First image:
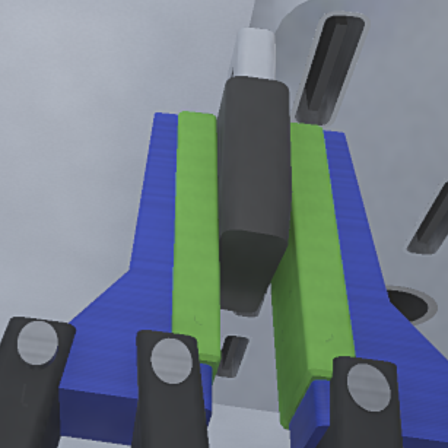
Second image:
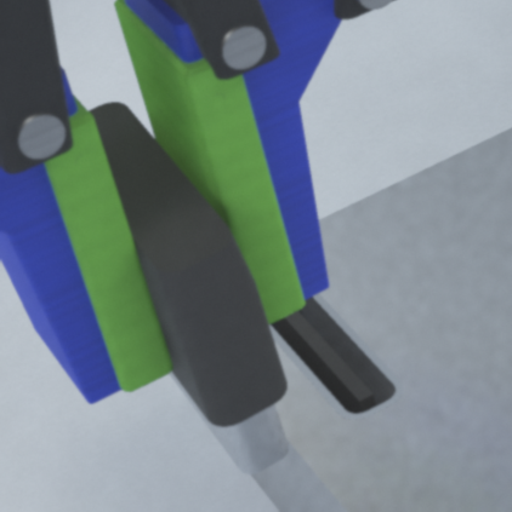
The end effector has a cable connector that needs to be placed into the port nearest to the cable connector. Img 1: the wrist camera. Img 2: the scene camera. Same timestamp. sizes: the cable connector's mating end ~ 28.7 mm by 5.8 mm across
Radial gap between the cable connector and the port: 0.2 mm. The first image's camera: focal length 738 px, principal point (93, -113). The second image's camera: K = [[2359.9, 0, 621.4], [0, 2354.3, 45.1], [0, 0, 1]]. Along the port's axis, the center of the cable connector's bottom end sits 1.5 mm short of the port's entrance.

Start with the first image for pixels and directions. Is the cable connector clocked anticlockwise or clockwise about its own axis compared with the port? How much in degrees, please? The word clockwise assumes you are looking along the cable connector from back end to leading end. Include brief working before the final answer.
Across its leading end, its midline runs from (227, 75) to (262, 80)
Matched to the port, that would run from (227, 75) to (262, 80)
So it's rolled about 0°
=> 0 degrees
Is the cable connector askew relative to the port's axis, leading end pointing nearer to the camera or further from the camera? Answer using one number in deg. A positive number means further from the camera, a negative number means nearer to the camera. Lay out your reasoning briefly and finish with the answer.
Leading end at (244, 77)
30 mm back along its center line: (241, 264)
If it were straight, that would be at (254, 257)
The difference has a component of 8.2 px further from the camera
At about 3.56 px/mm, that's 8.2 / 3.56 = 2.3 mm
Its back end leans asin(2.3 / 30) = 4° that way, so its leading end points nearer to the camera
=> -4
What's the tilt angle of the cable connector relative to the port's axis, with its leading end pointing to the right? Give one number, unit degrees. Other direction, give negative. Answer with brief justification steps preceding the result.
Leading end at (244, 77)
30 mm back along its center line: (241, 264)
If it were straight, that would be at (254, 257)
The difference has a component of 14.9 px to the left
At about 7.36 px/mm, that's 14.9 / 7.36 = 2.0 mm
Its back end leans asin(2.0 / 30) = 4° that way, so its leading end points to the right
=> 4
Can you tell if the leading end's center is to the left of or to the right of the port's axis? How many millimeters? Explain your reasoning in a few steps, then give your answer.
Leading end at (244, 77), port at (327, 74)
Gap along the axis ≈ 1.5 mm
Pushed straight in, it lands at (244, 70)
Its miss has a component of 82.3 px to the left
Scale that way ≈ 6.1 px/mm
Offset = 82.3 / 6.1 = 13.5 mm
=> 13.5 mm left
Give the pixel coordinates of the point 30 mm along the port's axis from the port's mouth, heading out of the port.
(356, 254)
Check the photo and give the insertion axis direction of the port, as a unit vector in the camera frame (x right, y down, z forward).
[0.12, -0.62, 0.78]
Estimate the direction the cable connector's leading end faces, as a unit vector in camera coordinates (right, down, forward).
[0.16, -0.68, 0.71]
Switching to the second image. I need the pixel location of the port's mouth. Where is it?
(318, 341)
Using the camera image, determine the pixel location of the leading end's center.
(213, 390)
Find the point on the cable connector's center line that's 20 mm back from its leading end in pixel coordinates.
(168, 262)
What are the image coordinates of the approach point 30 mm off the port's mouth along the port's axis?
(260, 128)
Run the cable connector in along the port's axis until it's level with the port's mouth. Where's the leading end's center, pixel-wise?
(216, 400)
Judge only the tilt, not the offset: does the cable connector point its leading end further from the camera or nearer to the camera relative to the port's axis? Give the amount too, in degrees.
6 degrees further
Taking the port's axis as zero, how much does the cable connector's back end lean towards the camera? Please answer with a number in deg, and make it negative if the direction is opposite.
6
